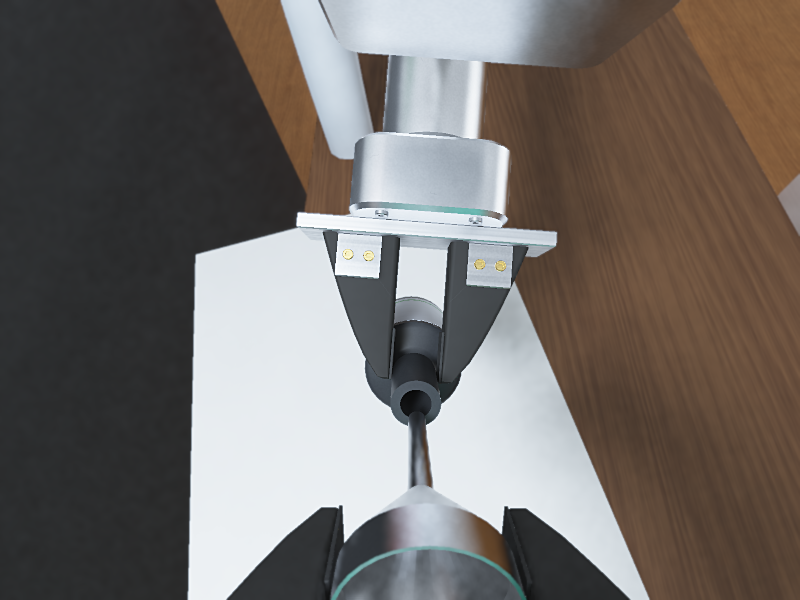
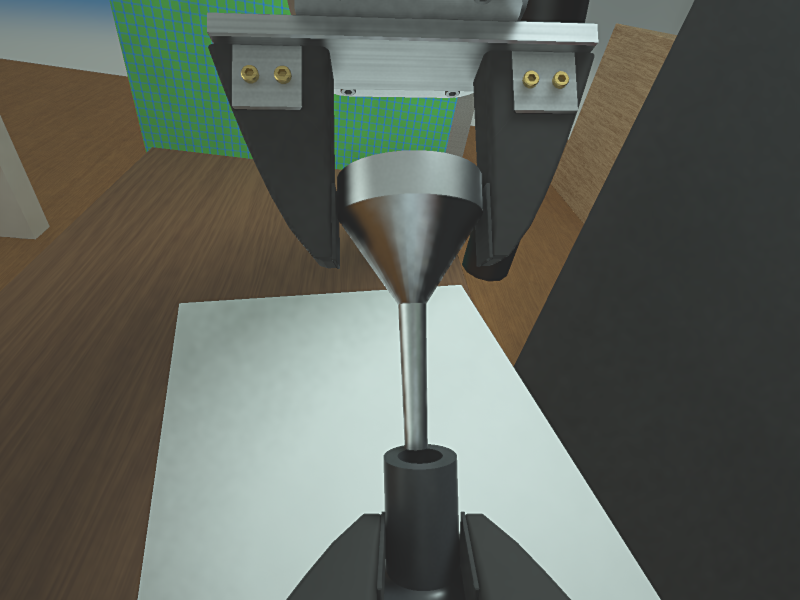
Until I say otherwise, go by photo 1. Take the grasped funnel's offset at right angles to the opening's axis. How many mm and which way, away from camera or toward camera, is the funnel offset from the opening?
5.5 mm away from the camera.

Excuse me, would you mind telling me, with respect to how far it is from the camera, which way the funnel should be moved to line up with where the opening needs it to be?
Nearer the camera

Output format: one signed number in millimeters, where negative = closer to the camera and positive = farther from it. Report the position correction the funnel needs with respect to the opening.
-5.5

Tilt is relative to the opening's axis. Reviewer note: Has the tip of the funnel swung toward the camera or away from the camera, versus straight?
The tip has swung 3° toward the camera.
